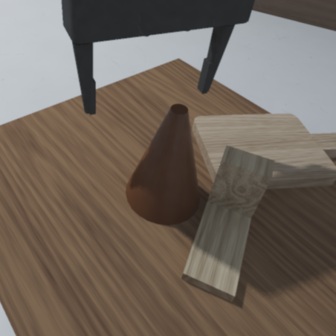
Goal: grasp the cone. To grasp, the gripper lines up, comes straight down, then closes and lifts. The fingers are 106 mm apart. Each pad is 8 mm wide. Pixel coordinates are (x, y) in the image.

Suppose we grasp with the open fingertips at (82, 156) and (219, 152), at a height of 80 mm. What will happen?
The fingers miss it, and close on air.
